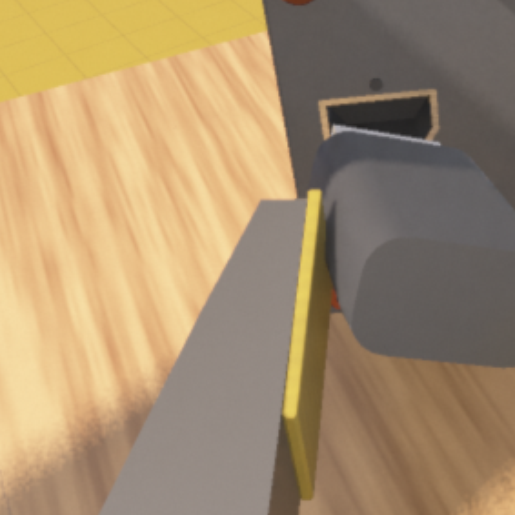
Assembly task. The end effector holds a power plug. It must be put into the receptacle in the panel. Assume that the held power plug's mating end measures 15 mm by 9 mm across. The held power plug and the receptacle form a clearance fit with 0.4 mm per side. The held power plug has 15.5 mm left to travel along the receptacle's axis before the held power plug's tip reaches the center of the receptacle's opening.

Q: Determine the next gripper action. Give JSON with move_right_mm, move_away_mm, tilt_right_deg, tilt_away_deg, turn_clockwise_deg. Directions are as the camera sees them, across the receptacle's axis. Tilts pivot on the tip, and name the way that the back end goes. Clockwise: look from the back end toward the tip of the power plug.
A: {"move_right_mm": 0.7, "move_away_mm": 4.0, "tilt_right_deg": -9, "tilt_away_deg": 16, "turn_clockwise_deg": -20}

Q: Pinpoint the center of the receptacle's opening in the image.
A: [381, 127]

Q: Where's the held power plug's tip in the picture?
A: [379, 163]

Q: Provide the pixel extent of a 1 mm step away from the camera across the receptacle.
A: 5.5

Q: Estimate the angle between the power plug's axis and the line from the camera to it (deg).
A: 21°

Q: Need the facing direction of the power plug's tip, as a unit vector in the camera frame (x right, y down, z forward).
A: [-0.23, -0.32, 0.92]

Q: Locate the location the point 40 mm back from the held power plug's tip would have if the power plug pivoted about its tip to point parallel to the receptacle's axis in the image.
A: [396, 376]

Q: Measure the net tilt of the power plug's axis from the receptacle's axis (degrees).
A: 18°
